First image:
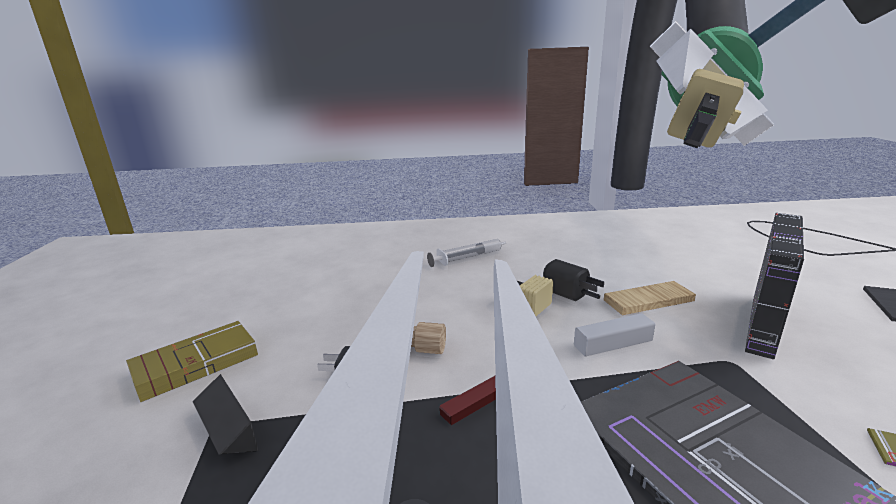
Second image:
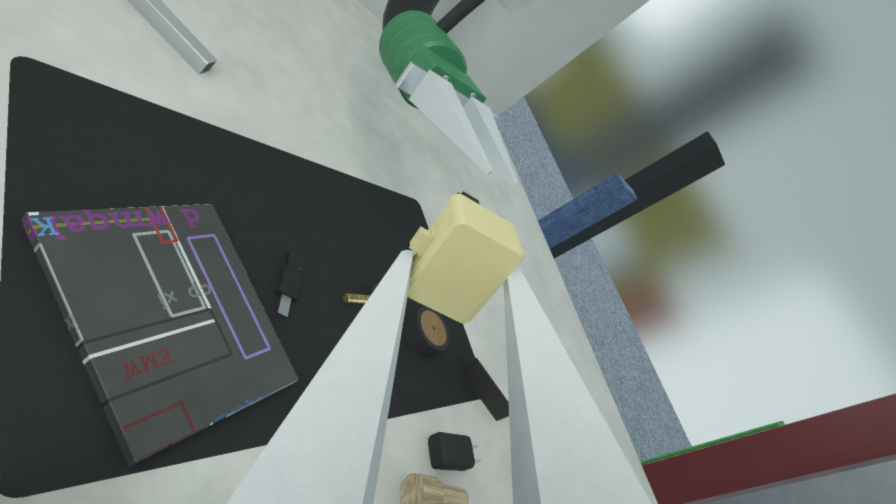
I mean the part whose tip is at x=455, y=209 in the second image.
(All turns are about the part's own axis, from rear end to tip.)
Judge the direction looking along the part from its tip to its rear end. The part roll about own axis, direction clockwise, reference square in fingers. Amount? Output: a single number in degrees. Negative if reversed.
-27

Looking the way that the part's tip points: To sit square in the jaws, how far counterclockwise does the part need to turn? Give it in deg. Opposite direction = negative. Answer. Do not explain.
+27

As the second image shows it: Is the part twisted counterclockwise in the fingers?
no
